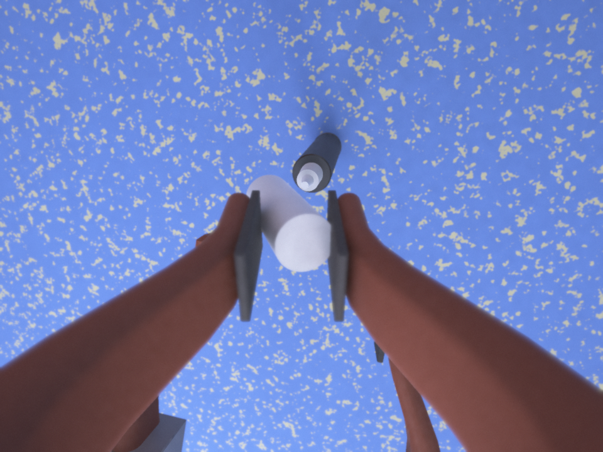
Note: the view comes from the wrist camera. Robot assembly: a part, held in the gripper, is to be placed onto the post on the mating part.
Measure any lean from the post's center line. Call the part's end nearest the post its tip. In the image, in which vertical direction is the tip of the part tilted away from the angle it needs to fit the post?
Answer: Up
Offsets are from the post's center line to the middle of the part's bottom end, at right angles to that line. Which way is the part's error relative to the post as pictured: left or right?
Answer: Left
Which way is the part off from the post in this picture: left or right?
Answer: left
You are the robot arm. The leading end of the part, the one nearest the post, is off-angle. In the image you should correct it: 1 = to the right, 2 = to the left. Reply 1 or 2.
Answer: 1
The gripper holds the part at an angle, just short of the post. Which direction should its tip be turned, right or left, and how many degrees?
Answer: Right, 26 degrees
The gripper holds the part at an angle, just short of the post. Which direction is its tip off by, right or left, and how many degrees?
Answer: Left, 26 degrees
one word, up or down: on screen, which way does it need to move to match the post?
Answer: down
